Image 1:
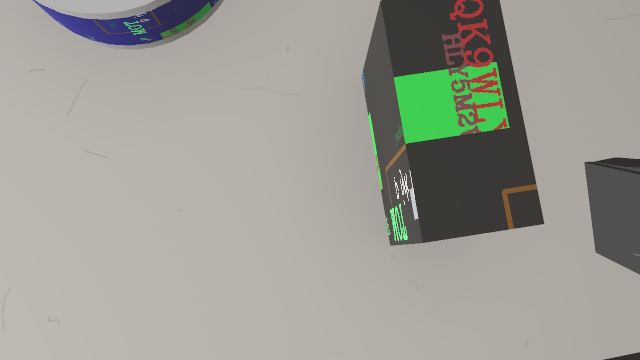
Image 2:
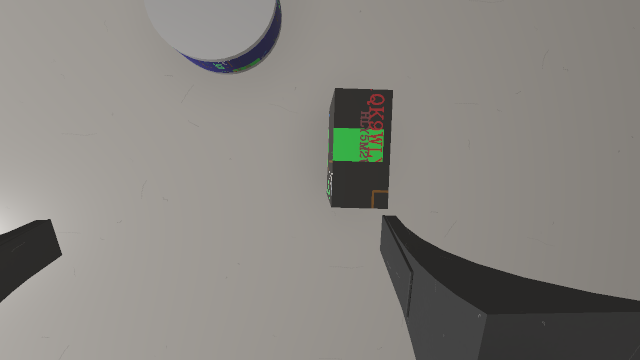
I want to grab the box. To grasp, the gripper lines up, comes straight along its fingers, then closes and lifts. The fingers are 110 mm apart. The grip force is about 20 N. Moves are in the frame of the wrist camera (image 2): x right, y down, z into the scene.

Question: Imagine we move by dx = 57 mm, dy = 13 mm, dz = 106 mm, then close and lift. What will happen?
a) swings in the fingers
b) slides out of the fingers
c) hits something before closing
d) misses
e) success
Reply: d

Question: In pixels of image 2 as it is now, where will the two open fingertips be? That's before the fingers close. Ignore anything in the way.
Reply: [274, 226] and [432, 224]

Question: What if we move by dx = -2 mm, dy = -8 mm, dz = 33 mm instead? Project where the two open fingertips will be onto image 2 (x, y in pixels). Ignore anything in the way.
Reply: [116, 206] and [361, 203]

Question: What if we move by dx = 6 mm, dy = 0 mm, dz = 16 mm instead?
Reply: [109, 229] and [388, 225]

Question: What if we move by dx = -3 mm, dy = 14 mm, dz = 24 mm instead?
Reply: [100, 258] and [361, 254]

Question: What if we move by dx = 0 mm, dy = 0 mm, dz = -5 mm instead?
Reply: [43, 240] and [384, 235]

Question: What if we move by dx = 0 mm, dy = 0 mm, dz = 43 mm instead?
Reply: [134, 220] and [363, 217]

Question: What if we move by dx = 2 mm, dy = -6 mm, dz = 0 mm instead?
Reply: [61, 219] and [385, 215]

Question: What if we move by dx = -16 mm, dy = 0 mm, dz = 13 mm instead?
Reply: [43, 230] and [331, 226]

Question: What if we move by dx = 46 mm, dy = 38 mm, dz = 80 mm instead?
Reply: [249, 274] and [429, 272]
